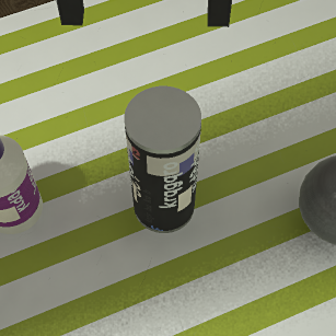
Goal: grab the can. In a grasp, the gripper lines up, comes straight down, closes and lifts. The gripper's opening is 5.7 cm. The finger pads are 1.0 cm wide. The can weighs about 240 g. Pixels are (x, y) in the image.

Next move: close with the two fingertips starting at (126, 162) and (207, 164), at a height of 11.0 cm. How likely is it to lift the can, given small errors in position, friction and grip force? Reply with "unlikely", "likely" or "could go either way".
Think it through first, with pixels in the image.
Way in: clear.
The fingers overlap it by 2.4 cm from their tips.
They meet a corner or a slope.
That's too steep for friction to hold.
Answer: unlikely
